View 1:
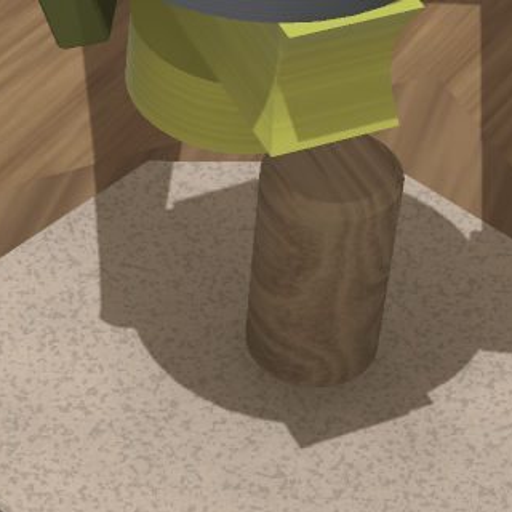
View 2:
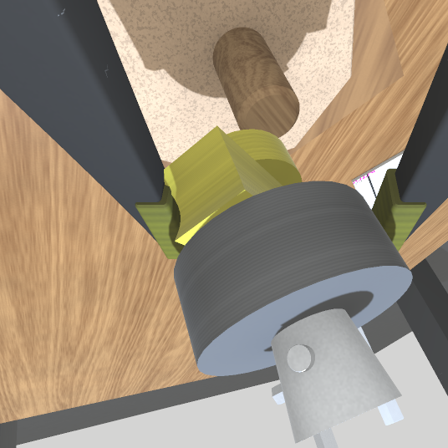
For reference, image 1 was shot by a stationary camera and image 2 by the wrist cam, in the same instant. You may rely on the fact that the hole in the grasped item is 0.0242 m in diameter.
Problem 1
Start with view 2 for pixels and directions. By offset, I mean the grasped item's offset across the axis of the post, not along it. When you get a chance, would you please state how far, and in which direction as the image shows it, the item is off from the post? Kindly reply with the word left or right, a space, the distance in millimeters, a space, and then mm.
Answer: left 16 mm
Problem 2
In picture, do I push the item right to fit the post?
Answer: Yes
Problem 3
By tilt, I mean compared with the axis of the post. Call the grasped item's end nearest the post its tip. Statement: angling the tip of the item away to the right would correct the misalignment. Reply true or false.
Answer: true
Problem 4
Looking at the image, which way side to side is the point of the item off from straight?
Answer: Left
